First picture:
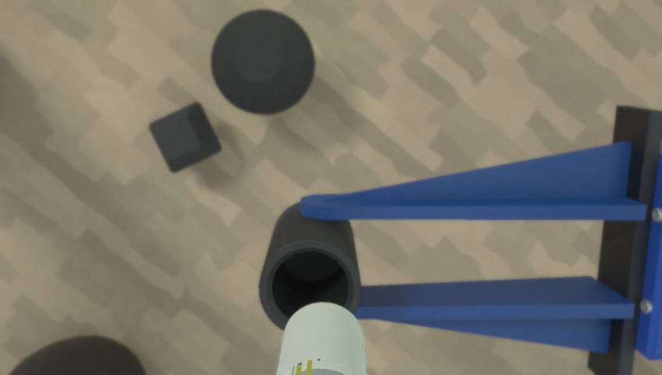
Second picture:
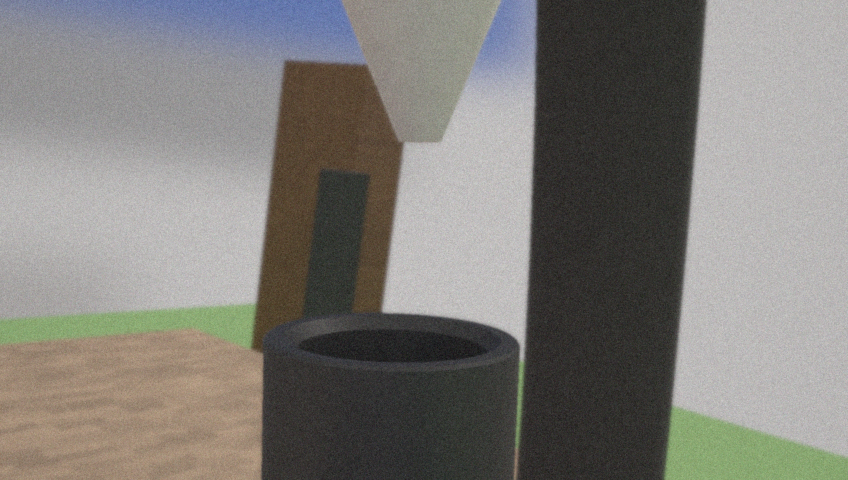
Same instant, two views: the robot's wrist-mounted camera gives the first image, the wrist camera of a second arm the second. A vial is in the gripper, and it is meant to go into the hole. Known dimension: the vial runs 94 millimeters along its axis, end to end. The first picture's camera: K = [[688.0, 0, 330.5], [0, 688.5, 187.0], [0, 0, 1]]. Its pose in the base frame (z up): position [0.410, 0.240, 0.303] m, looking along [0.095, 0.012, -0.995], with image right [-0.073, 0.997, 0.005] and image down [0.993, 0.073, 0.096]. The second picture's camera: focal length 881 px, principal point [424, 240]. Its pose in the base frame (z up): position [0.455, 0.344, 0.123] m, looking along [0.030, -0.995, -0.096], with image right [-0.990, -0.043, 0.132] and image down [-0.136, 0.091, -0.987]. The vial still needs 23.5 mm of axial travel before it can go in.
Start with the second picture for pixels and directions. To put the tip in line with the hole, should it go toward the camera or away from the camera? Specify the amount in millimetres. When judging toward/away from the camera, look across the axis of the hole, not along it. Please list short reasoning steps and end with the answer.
The second picture: tip at [420, 141], hole at [392, 336]
The first picture: tip at [324, 311], hole at [310, 290]
Let g be the gap along the axis, d the offset away from the second picture's camera, and s the offset to the right in the second picture
s ≈ 2.5 mm
In the second picture it looks 22.1 mm out along the axis: 0.98 g + 0.21 d = 22.1
In the first picture it looks 4.2 mm across the axis (right is positive): -1.0 d - 0.05 s = 4.2
Solving: g = 23.5 mm, d = -4.3 mm
So: Away, 4.3 mm
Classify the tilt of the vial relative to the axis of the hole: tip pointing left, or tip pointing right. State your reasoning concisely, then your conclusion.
Tip at [420, 141]
10 mm back along its center line: [420, 52]
If it were straight, that would be at [423, 52]
The difference has a component of 2.3 px left
At about 8.87 px/mm, that's 2.3 / 8.87 = 0.3 mm
Its back end leans asin(0.3 / 10) = 2° that way, so its tip points right
So: Right
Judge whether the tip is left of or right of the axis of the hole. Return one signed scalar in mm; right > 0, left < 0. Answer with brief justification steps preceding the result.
Tip at [420, 141], hole at [392, 336]
Gap along the axis ≈ 23.5 mm
Pushed straight in, it lands at [413, 344]
Its miss has a component of 20.8 px right
Scale that way ≈ 8.4 px/mm
Offset = 20.8 / 8.4 = 2.5 mm
So: 2.5
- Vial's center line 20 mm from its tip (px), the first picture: [323, 344]
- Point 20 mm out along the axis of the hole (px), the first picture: [308, 315]
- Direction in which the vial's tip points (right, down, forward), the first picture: [0.01, -0.22, 0.98]
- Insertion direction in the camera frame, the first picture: [-0.01, -0.19, 0.98]
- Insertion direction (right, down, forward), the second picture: [-0.03, 0.99, 0.10]
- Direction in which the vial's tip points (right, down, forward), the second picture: [-0.01, 1.00, 0.09]
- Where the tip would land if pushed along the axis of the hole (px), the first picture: [324, 282]
